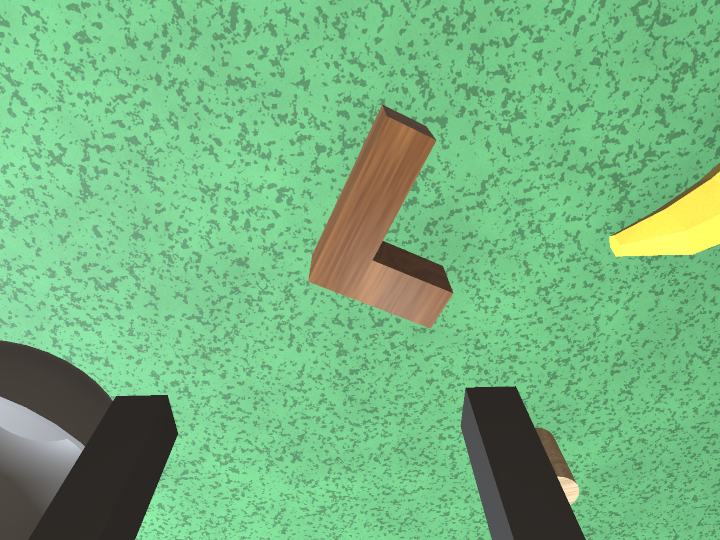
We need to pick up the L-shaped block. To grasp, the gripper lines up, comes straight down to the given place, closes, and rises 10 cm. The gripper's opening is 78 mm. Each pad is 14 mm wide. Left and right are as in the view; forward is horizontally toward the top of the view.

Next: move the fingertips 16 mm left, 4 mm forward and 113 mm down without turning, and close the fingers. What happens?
A finger hits the L-shaped block on the way in.

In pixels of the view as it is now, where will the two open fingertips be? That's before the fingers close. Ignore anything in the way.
(215, 231) and (379, 227)
